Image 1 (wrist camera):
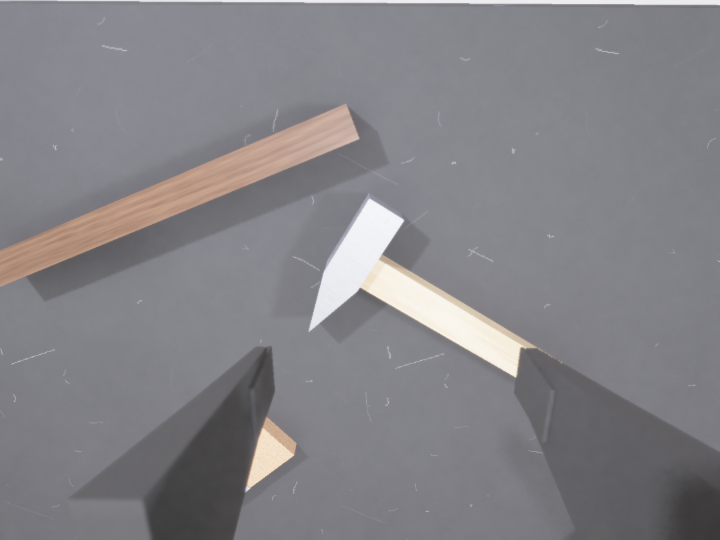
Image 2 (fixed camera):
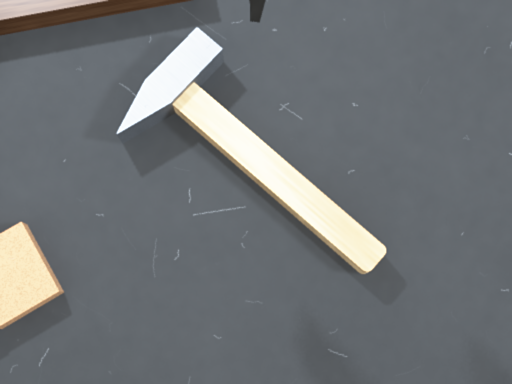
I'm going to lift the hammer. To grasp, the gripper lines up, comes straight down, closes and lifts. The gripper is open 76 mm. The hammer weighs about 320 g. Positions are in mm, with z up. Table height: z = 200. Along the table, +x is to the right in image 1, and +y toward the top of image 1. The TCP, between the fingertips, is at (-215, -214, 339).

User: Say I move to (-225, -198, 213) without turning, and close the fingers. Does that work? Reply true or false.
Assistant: true

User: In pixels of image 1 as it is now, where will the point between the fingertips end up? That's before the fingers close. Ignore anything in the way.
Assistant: (363, 228)

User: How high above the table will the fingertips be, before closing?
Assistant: 13 mm
